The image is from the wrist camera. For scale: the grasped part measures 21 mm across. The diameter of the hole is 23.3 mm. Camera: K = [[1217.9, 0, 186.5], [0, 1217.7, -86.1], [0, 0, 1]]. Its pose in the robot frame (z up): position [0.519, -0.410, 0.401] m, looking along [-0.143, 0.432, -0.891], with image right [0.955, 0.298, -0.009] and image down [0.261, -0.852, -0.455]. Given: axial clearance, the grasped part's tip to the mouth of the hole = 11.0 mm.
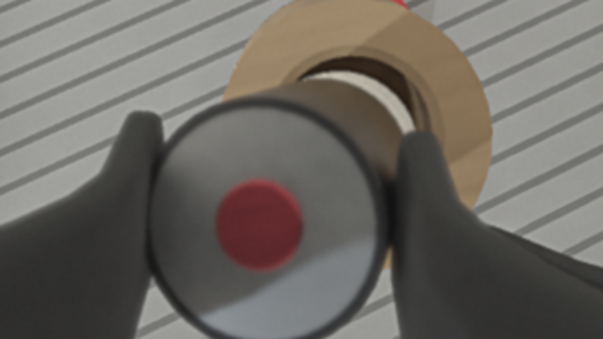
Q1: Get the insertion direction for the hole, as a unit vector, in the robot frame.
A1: [-0.05, 0.43, -0.90]
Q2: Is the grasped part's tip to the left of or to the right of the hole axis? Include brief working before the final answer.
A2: Leading end at x=341, y=148, hole at x=354, y=135
Gap along the axis ≈ 11.0 mm
Pushed straight in, it lands at x=338, y=135
Its miss has a component of 16.1 px to the left
Scale that way ≈ 6.82 px/mm
Offset = 16.1 / 6.82 = 2.4 mm
Final answer: left
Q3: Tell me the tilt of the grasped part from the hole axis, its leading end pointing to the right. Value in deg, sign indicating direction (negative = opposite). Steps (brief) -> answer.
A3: Leading end at x=341, y=148
50 mm back along its center line: x=292, y=193
If it were straight, that would be at x=361, y=231
The difference has a component of 68.8 px to the left
At about 10.23 px/mm, that's 68.8 / 10.23 = 6.7 mm
Its rear end leans asin(6.7 / 50) = 8° that way, so its leading end points to the right
Final answer: 8
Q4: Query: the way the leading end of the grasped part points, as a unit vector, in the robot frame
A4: [0.10, 0.40, -0.91]
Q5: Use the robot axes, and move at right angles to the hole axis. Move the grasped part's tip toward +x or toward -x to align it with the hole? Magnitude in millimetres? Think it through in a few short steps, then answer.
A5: Move to the right ≈ 2.4 mm, along [0.96, 0.26, 0.07]
Move toward the bottom of the picture ≈ -0.1 mm, along [0.27, -0.86, -0.43]
x: 2.4 × 0.96 + -0.1 × 0.27 = 2.3 mm
Final answer: +x, 2.3 mm
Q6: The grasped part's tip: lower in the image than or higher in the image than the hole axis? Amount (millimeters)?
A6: lower, 0.1 mm
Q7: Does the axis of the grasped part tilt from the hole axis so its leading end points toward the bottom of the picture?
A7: yes
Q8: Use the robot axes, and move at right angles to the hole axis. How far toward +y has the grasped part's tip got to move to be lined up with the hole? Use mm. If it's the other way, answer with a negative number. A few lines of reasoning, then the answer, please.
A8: Move to the right ≈ 2.4 mm, along [0.96, 0.26, 0.07]
Move toward the bottom of the picture ≈ -0.1 mm, along [0.27, -0.86, -0.43]
y: 2.4 × 0.26 + -0.1 × -0.86 = 0.7 mm
Final answer: 0.7
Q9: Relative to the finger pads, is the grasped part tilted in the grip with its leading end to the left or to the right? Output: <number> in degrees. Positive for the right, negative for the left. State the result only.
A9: 8
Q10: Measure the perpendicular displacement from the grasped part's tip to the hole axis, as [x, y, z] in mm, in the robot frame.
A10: [2.2, 0.7, 0.2]
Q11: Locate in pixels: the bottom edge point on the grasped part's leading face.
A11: x=340, y=225
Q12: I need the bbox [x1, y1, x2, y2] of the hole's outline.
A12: [275, 56, 433, 213]
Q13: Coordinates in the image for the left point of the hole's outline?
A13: x=275, y=134
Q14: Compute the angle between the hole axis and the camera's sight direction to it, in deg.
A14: 9°
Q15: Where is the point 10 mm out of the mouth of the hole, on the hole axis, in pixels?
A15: x=357, y=146
